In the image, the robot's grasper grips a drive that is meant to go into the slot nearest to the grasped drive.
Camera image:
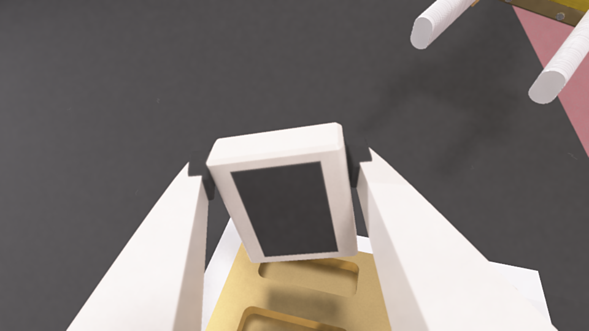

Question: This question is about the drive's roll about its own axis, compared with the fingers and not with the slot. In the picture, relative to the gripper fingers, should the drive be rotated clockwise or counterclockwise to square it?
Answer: It should be rotated counterclockwise.
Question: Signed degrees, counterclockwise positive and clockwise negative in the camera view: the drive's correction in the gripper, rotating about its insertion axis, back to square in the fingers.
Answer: 9°
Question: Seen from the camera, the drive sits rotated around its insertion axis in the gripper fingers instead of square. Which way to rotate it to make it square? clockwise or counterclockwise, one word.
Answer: counterclockwise
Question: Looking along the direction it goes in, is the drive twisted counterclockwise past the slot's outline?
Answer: Yes.
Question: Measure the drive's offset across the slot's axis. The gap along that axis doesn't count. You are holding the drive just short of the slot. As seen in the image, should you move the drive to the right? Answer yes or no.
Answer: Yes
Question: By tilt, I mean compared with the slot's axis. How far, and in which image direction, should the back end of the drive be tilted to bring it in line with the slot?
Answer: 11° to the right
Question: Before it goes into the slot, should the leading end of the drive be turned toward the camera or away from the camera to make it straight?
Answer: away
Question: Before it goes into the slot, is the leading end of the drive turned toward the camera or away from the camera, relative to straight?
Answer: toward
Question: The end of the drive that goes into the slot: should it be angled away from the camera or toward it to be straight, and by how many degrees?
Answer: Away from the camera, 7°
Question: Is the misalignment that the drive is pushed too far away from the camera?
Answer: No
